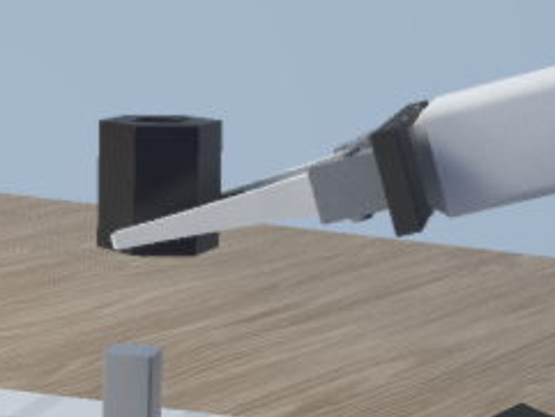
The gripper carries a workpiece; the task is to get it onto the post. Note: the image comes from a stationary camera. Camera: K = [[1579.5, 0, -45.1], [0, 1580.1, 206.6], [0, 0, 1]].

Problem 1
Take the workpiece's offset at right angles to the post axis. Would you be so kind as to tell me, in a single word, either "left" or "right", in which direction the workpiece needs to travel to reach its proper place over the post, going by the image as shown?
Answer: left
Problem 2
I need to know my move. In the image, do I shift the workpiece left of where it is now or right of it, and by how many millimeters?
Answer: Left of it, 6 mm
